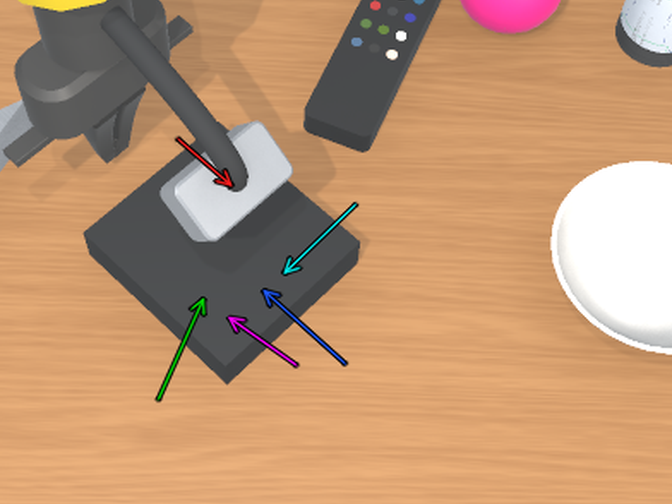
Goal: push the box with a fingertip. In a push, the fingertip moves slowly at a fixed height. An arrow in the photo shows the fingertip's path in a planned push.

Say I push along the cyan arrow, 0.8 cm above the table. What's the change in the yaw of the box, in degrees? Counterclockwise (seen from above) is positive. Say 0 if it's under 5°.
-24
